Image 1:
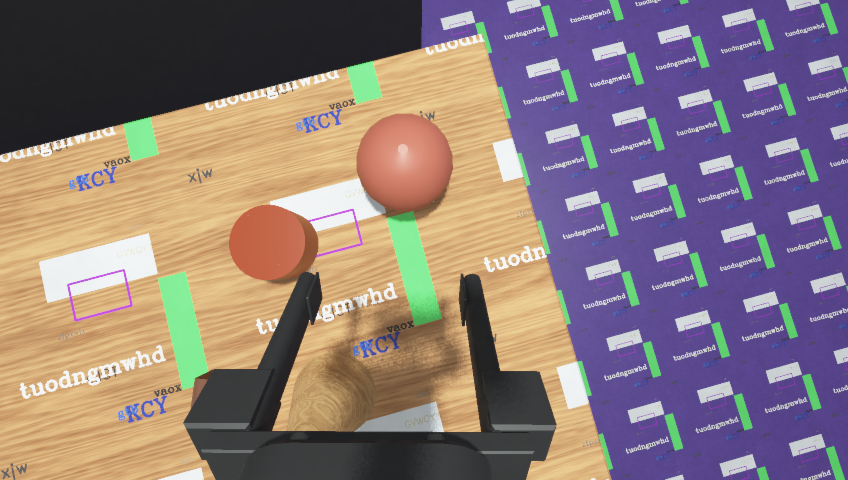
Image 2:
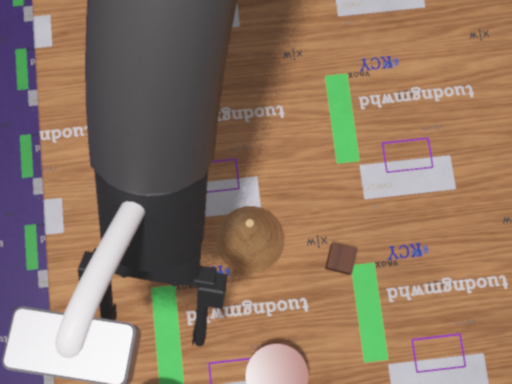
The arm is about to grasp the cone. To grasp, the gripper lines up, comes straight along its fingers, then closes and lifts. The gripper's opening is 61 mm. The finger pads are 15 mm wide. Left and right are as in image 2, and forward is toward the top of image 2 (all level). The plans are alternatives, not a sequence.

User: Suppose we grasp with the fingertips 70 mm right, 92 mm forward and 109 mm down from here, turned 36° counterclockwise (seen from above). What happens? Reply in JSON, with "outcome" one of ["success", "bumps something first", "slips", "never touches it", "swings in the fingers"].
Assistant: {"outcome": "success"}

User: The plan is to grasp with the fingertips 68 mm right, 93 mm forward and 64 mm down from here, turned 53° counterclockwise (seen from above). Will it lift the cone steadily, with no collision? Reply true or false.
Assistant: true

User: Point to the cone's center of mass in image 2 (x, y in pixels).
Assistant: [250, 235]
